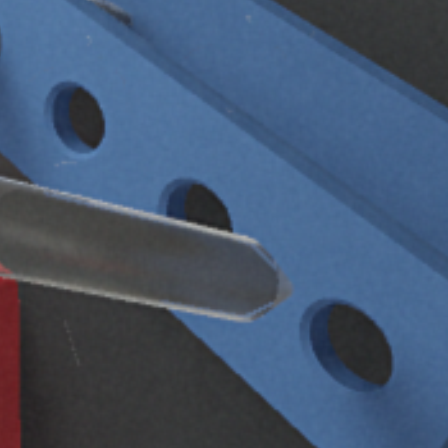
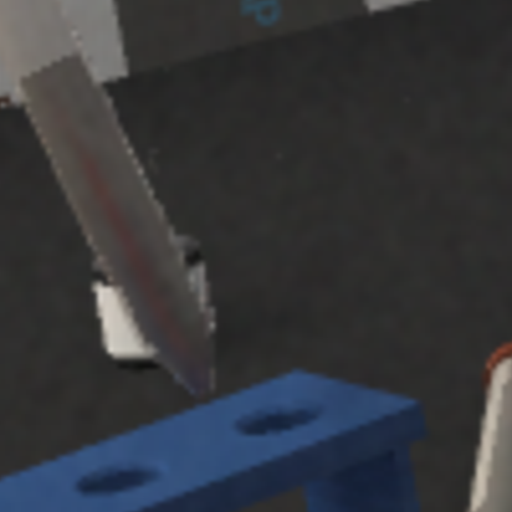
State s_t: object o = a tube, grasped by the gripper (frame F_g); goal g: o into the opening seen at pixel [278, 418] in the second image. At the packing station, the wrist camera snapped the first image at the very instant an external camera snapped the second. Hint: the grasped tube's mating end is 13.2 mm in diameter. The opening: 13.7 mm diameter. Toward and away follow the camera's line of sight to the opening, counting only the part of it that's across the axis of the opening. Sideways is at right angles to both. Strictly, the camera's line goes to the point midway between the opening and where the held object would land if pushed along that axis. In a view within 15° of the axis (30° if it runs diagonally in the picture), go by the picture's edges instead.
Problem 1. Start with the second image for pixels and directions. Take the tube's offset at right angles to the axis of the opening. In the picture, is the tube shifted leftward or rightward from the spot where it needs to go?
It's shifted leftward.
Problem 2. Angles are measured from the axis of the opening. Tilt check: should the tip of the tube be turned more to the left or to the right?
left
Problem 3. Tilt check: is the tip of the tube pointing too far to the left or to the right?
right
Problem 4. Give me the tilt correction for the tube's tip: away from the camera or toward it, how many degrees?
Away from the camera, 11°
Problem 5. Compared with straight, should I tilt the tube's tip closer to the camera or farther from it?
Farther from the camera.
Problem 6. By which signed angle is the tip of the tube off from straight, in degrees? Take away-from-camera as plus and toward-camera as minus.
-11°
